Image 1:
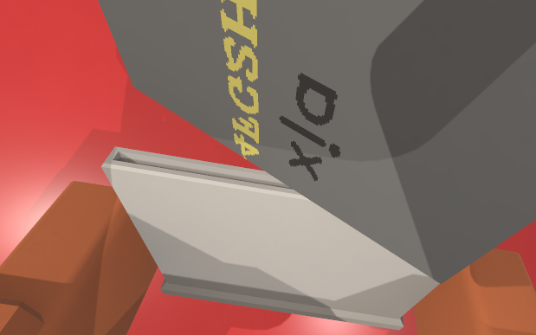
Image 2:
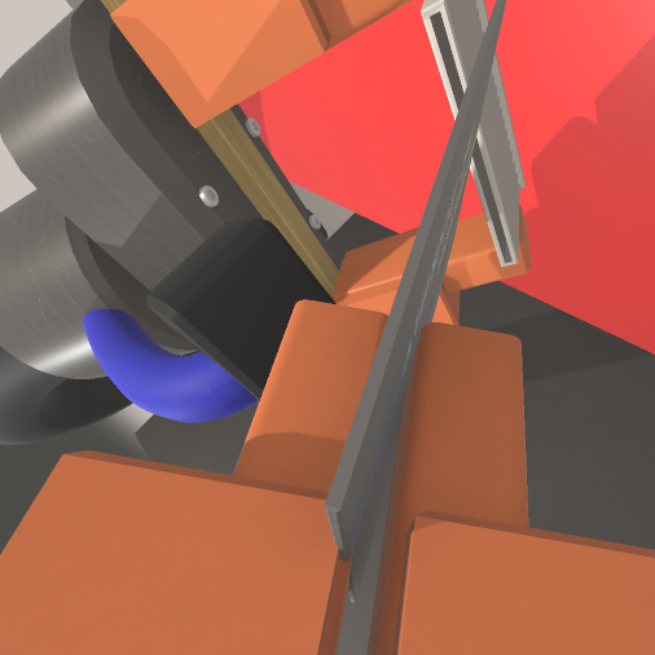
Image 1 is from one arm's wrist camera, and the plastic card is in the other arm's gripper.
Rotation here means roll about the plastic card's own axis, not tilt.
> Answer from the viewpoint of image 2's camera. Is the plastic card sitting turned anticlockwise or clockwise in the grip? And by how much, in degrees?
2° anticlockwise

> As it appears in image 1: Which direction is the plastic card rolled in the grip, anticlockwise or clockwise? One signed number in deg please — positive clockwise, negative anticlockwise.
-2
